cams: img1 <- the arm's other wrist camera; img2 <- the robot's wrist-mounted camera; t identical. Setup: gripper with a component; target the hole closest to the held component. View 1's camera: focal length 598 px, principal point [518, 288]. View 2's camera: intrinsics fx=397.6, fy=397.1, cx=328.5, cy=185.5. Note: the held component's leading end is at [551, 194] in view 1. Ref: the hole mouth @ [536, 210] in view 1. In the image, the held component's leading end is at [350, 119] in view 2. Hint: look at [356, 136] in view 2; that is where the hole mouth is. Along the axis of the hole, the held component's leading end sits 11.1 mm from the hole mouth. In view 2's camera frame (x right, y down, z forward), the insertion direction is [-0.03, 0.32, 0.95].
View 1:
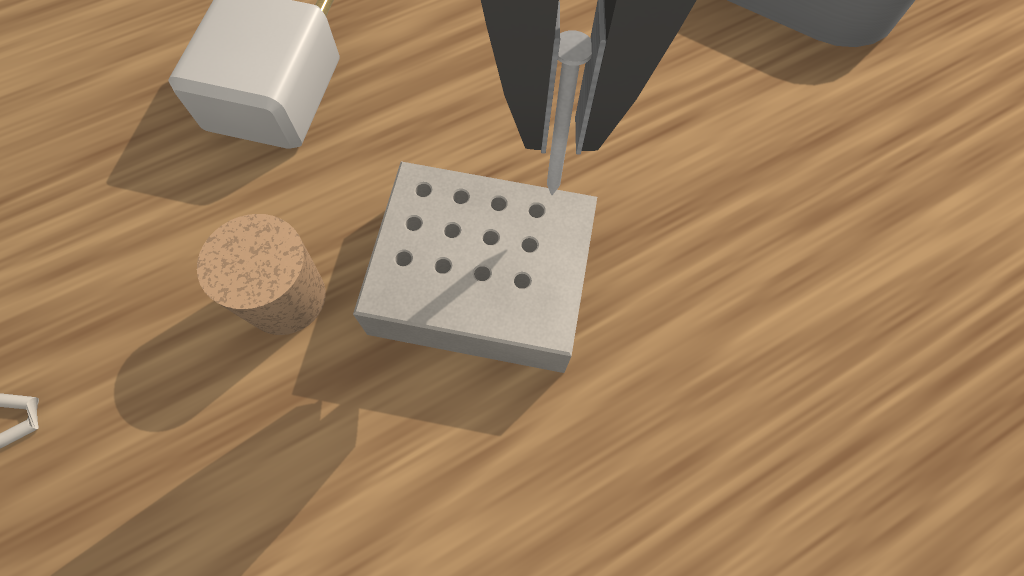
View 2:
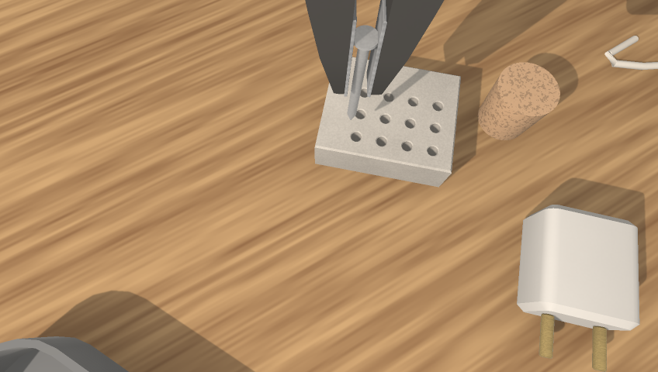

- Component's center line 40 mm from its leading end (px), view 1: [568, 79]
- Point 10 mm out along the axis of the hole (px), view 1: [538, 190]
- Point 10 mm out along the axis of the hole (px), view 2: [358, 124]
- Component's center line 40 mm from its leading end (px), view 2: [362, 55]
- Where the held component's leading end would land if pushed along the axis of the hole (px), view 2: [348, 132]
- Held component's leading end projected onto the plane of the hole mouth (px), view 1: [548, 215]
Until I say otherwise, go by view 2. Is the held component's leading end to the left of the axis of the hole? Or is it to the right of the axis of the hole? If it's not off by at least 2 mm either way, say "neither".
Left
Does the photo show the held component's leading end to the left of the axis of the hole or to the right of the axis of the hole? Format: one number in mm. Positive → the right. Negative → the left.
-3
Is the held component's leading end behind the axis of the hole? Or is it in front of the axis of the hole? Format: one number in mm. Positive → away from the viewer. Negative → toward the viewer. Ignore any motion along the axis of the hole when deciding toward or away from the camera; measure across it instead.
+1
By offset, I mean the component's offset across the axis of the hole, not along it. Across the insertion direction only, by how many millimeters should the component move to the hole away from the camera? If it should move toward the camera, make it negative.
-1 mm
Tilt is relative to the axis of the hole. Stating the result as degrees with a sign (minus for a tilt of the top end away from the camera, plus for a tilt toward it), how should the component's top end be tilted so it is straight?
-1.9°
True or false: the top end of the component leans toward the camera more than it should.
True
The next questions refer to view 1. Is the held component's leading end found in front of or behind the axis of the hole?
In front
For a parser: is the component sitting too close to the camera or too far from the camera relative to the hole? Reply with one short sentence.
It is too close to the camera.
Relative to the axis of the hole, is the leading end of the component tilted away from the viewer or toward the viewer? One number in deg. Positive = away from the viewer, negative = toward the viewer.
-1.9
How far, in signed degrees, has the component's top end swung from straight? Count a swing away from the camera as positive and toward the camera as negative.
+1.9°
